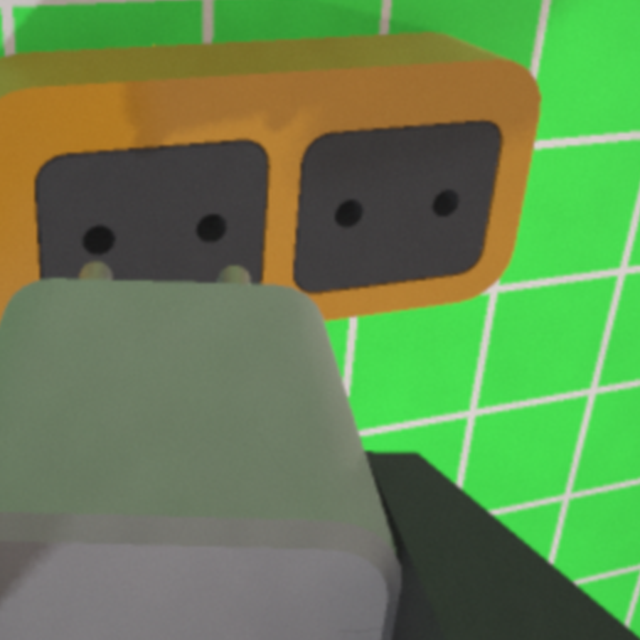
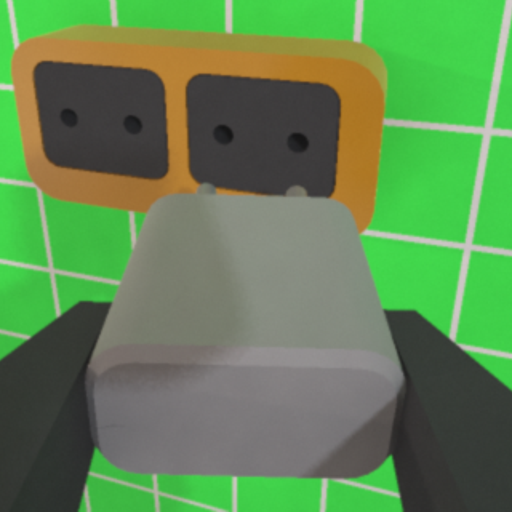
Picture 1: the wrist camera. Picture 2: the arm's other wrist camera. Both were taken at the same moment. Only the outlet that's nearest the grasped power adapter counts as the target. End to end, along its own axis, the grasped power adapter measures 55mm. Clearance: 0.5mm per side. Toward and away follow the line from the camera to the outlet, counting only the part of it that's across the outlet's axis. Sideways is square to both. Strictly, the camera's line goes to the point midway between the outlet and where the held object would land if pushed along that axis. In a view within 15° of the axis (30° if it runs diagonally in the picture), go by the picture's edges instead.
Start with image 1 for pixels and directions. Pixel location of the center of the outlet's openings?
[156, 234]
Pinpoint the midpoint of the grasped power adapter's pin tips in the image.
[165, 276]
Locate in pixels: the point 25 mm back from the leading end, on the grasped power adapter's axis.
[161, 387]
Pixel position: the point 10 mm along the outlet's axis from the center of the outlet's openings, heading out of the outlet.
[171, 263]
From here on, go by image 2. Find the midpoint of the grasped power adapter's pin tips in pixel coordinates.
[251, 192]
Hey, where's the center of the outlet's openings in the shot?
[259, 138]
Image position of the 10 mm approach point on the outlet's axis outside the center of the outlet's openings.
[248, 154]
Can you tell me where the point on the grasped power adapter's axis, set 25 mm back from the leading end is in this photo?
[249, 264]
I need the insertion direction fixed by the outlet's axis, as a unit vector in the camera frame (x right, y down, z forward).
[0.26, -0.33, 0.91]
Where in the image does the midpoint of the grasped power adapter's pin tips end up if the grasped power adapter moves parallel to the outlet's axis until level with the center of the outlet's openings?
[273, 155]
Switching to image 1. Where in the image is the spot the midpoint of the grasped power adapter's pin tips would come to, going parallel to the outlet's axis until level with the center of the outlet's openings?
[135, 214]
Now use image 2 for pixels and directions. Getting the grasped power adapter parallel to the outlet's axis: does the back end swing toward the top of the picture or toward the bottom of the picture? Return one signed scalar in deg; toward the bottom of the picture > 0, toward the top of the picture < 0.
-1
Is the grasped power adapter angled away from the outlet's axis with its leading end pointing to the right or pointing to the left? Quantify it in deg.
15 deg left
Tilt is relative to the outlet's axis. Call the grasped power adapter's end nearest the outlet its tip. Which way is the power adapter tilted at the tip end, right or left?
Left
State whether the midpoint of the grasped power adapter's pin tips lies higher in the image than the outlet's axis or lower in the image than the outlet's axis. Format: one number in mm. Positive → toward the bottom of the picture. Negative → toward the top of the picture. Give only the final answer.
4.1
